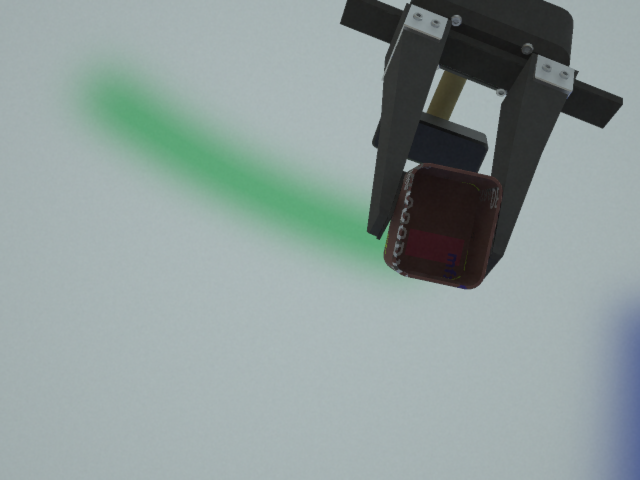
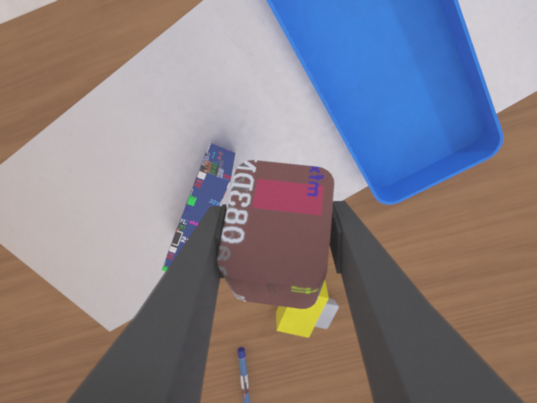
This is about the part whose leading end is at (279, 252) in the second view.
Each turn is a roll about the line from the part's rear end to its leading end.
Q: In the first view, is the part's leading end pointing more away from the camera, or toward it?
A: Toward
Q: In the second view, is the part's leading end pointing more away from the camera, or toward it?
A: Away
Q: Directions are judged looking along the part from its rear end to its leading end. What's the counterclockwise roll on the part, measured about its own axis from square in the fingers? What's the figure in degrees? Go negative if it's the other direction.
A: -10
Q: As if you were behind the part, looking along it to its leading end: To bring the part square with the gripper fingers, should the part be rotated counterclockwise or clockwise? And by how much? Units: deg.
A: Counterclockwise, 10°
